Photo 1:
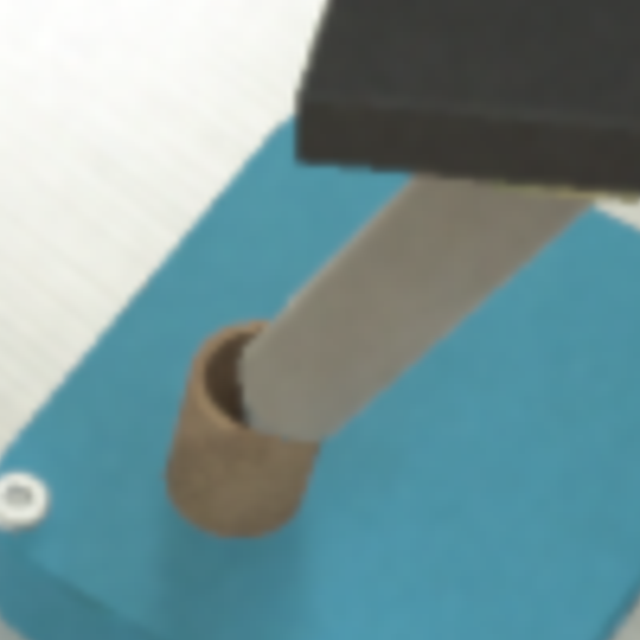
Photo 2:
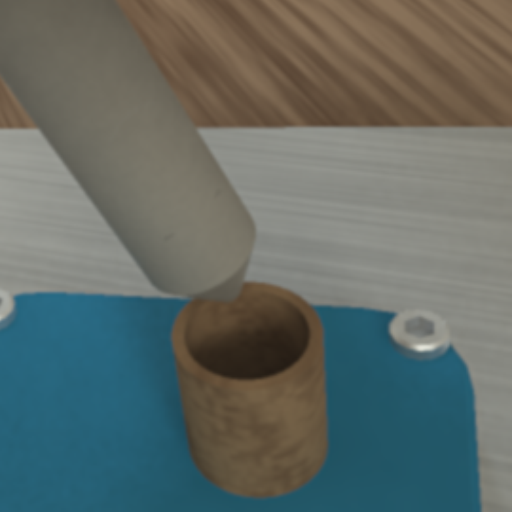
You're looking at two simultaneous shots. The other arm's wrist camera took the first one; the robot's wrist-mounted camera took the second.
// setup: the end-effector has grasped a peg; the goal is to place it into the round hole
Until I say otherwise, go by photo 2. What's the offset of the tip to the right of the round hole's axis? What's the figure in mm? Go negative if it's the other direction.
-1.2
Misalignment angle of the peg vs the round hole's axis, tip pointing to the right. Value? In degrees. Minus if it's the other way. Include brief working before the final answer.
Tip at (229,292)
30 mm back along its center line: (89,85)
If it were straight, that would be at (202,47)
The difference has a component of 116.9 px to the left
At about 11.41 px/mm, that's 116.9 / 11.41 = 10.2 mm
Its back end leans asin(10.2 / 30) = 20° that way, so its tip points to the right
Answer: 20
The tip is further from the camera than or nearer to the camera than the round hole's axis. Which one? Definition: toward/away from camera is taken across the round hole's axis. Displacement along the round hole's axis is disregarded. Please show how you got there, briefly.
Photo 2: tip at (229,292), round hole at (246,333)
Photo 1: tip at (257,420), round hole at (264,380)
Let g be the gap along the axis, d the offset away from photo 2's camera, and s the offset to the right in photo 2
s ≈ -1.2 mm
In photo 2 it looks 4.2 mm out along the axis: 0.69 g + 0.73 d + 0.01 s = 4.2
In photo 1 it looks -3.8 mm out along the axis: 0.63 g - 0.77 d + 0.11 s = -3.8
Solving: g = 0.6 mm, d = 5.2 mm
Answer: further
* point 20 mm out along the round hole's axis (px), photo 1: (305,245)
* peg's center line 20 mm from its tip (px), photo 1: (369,315)
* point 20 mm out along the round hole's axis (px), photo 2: (230,177)
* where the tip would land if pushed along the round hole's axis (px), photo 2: (230,296)
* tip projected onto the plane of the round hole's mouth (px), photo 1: (256,424)
